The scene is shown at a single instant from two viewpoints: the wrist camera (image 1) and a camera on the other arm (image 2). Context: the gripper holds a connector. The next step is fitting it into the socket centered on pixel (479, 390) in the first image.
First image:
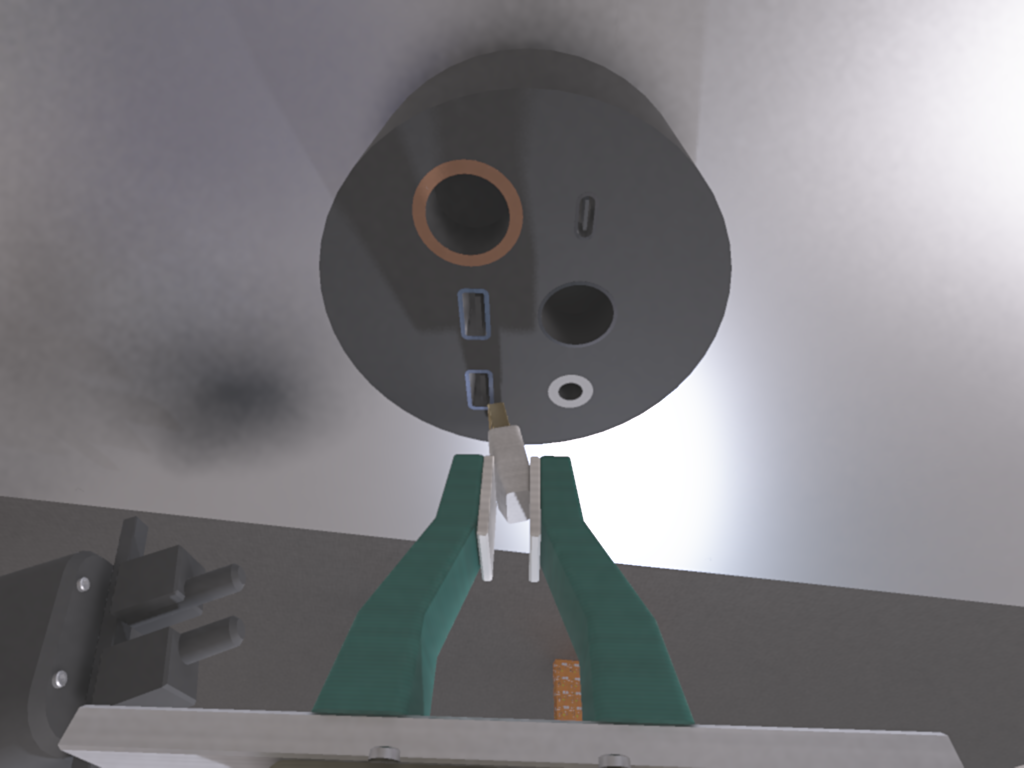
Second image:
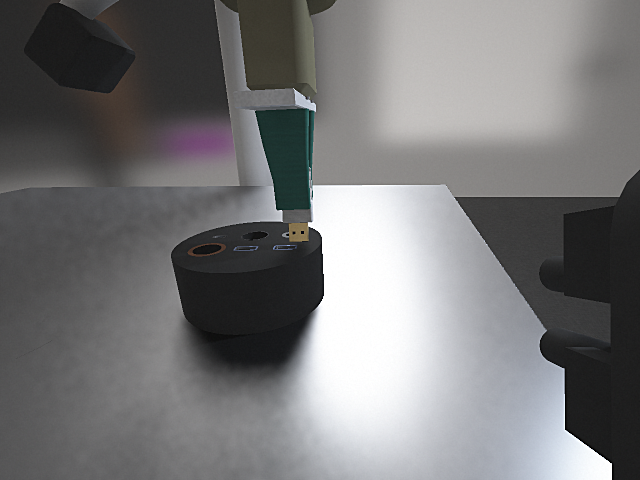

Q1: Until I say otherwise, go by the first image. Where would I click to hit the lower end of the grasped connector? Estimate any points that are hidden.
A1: (496, 417)
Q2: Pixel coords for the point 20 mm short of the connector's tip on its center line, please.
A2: (509, 472)
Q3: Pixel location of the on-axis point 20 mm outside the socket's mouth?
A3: (473, 445)
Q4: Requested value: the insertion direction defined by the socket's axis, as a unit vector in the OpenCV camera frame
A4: [0.03, -0.67, 0.74]
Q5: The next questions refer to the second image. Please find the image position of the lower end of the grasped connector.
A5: (299, 241)
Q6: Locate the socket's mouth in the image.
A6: (285, 247)
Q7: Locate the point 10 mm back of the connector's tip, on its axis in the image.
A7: (298, 225)
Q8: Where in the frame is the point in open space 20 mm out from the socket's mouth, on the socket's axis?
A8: (282, 216)
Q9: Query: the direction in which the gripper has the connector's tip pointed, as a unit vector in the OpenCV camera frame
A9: [0.03, 0.99, 0.13]
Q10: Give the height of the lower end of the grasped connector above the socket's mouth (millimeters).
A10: 2
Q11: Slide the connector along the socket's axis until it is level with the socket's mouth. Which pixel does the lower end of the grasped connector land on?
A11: (299, 244)
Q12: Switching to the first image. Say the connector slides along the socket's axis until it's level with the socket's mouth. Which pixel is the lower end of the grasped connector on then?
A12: (496, 412)
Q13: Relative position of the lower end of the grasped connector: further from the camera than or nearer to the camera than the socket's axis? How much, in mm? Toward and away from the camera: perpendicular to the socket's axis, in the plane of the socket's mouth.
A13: 8 mm further
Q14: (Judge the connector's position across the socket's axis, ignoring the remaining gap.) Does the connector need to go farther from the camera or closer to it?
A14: Closer to the camera, by 8 mm.
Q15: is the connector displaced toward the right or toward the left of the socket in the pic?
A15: toward the right
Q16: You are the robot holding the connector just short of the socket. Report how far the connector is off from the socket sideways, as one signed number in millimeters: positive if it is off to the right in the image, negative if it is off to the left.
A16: +5 mm
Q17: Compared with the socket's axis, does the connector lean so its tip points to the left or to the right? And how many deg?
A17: 13° left
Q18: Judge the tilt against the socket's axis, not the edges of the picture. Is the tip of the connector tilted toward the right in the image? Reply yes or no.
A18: no
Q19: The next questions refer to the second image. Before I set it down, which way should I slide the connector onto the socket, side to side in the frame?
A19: Left
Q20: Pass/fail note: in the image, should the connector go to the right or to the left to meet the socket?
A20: To the left
